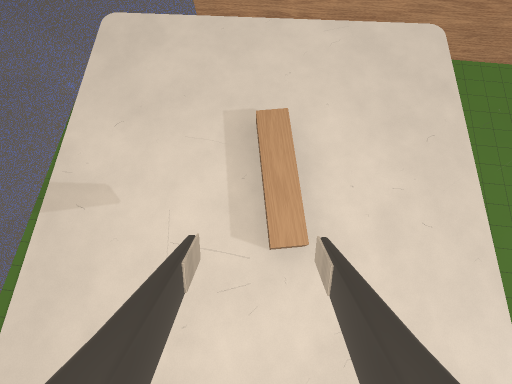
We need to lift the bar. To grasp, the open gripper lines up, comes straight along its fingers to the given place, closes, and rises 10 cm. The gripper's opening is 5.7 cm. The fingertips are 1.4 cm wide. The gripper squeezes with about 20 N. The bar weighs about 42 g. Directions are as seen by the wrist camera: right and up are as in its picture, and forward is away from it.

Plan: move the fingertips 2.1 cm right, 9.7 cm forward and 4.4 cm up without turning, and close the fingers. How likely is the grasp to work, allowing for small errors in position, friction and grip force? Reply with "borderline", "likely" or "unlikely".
likely

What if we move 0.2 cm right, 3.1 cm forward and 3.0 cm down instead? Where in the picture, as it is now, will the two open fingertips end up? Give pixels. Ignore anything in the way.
[215, 283] and [306, 284]

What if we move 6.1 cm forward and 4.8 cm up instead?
[218, 163] and [295, 164]
